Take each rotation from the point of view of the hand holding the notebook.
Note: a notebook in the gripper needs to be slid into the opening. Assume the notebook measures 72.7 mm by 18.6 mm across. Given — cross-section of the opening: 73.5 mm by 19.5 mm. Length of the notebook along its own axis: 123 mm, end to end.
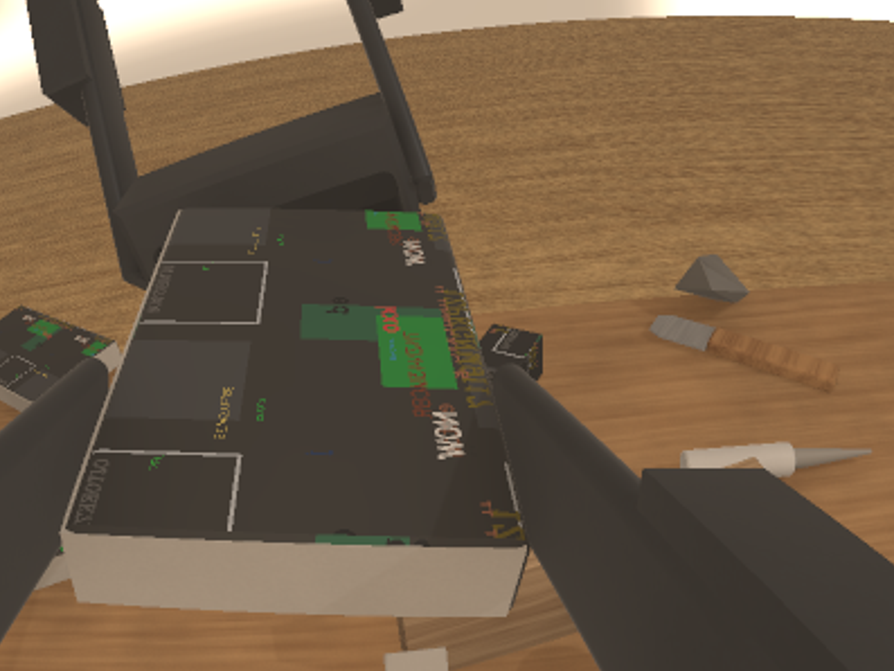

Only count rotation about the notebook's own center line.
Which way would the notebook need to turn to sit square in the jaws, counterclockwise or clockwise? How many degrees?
0°
